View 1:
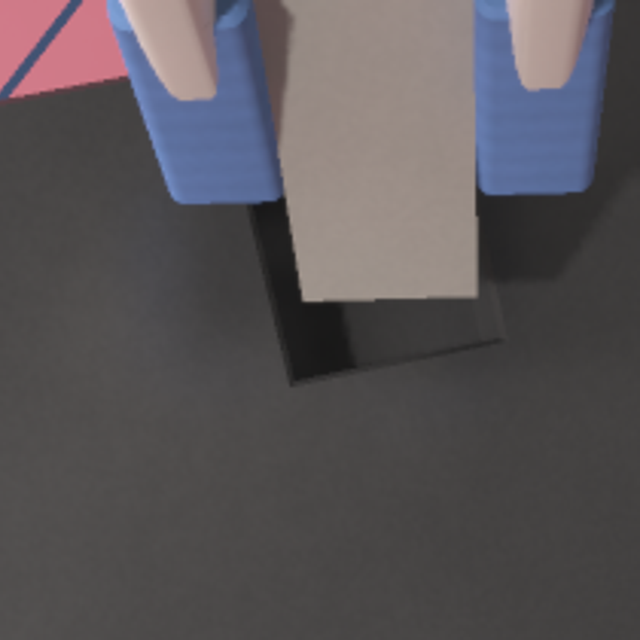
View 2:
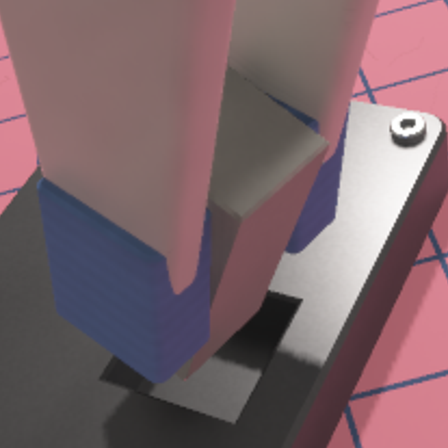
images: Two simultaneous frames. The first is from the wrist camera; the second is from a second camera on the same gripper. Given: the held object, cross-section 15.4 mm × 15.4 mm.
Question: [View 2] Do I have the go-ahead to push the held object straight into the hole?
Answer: No. Swing the held object's top 19 degrees left and 15 degrees away from the camera, pivoting on its tip. Roll it 13 degrees counterclockwise, as seen from its top. Then guide it straight in.
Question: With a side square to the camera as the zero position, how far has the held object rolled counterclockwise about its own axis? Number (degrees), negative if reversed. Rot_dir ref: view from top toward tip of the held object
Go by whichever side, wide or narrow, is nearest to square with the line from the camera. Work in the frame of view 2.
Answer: -27
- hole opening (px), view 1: [372, 245]
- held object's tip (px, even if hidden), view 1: [389, 228]
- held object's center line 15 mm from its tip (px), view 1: [377, 86]
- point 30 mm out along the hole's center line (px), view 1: [401, 98]
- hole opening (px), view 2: [201, 339]
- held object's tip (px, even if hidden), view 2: [179, 308]
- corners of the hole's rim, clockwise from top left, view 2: [173, 268], [297, 301], [233, 421], [103, 377]
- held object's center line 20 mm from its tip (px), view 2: [204, 225]
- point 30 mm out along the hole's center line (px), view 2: [146, 190]
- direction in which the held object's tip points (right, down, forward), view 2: [-0.17, 0.57, 0.81]
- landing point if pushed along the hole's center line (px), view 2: [191, 341]
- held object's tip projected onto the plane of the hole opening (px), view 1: [383, 257]
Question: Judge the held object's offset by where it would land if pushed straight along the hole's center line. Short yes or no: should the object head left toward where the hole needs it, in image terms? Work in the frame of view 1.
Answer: Yes
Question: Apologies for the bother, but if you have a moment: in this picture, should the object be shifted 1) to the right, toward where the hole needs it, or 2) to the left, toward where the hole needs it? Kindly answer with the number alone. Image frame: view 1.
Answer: 2
